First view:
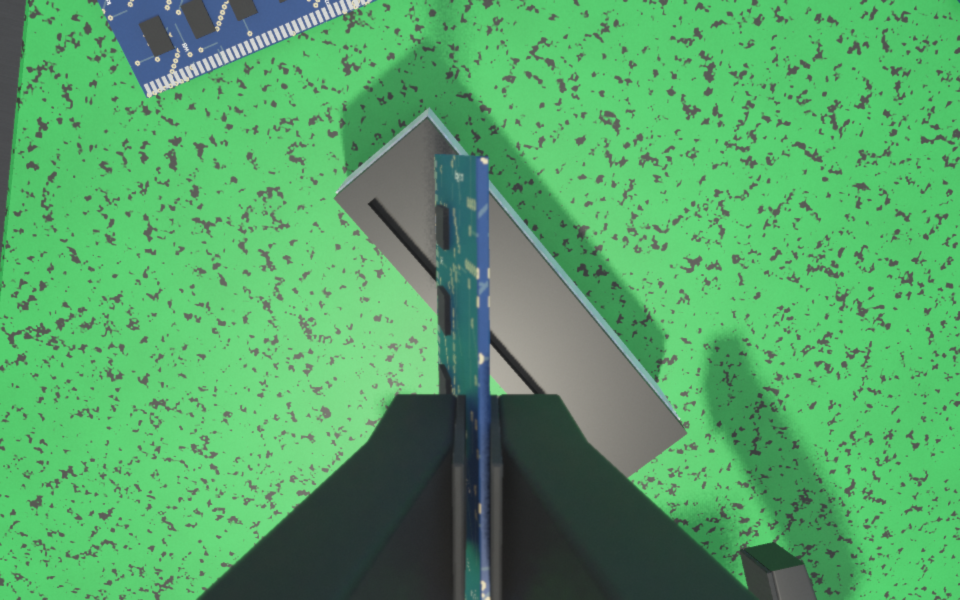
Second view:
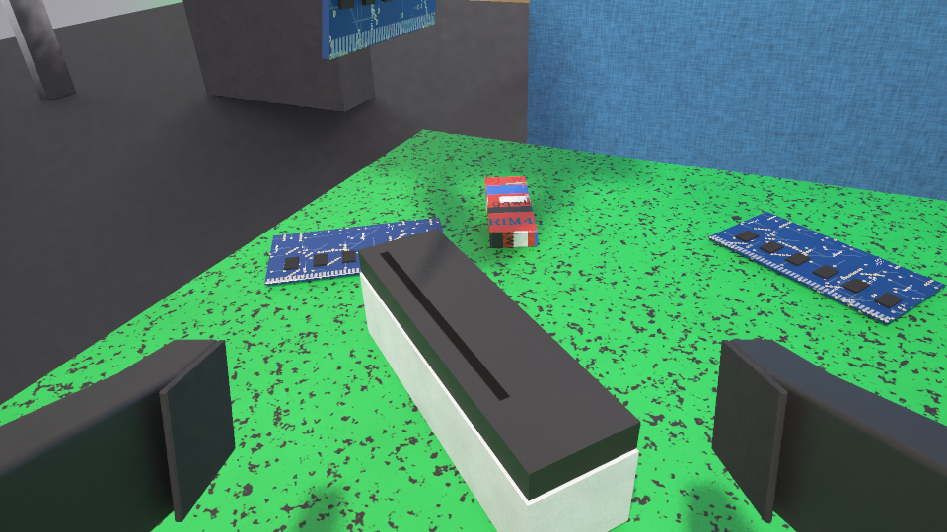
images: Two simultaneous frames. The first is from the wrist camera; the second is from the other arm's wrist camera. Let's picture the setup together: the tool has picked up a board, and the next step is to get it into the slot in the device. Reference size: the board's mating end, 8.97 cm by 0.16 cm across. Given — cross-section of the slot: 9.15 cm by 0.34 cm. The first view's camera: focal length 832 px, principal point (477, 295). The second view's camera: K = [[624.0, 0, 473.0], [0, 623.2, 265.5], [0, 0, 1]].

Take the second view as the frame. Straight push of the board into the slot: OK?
No. Swing the board's tail end 8° left and 4° towards the camera, pivoting on its leading end. Turn it 40° counterclockwise, as seen from its tail end. Shift the board 5.5 mm right and 14.7 mm towards the camera. Then push it straight in.
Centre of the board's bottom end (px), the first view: (442, 393)
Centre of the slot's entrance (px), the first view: (476, 319)
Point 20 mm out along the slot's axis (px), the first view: (479, 342)
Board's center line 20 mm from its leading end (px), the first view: (456, 427)
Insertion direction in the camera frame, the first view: [-0.04, -0.28, 0.96]
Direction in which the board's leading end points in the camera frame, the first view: [-0.16, -0.17, 0.97]
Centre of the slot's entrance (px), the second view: (433, 313)
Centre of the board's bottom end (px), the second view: (391, 37)
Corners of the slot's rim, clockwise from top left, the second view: (380, 254), (388, 252), (509, 395), (498, 399)
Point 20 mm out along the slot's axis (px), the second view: (429, 261)
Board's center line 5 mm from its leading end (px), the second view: (392, 18)
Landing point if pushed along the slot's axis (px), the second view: (415, 290)
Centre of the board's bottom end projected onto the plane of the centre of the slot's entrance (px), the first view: (442, 279)
